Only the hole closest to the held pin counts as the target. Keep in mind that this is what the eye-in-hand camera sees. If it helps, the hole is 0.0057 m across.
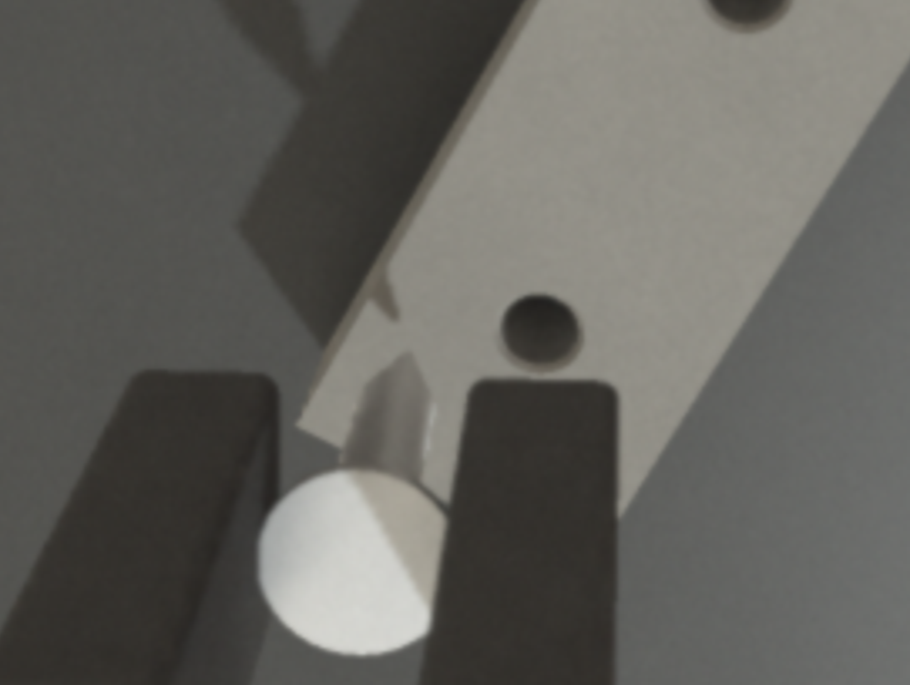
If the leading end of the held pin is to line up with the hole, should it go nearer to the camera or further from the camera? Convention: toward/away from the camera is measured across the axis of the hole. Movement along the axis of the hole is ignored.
Nearer

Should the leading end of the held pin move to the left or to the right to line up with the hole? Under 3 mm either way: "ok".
Right

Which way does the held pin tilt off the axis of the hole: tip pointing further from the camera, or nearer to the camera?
Further

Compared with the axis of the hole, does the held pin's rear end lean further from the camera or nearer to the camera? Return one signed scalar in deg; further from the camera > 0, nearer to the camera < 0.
-5

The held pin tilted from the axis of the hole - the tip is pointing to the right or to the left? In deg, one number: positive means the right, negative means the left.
-2
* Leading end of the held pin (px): (407, 356)
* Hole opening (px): (538, 332)
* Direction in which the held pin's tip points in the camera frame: [0.00, -0.19, 0.98]
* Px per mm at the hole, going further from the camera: 12.3
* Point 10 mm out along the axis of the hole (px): (524, 406)
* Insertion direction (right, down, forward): [0.06, -0.26, 0.96]
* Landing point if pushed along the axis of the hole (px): (411, 342)
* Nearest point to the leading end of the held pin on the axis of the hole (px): (536, 346)
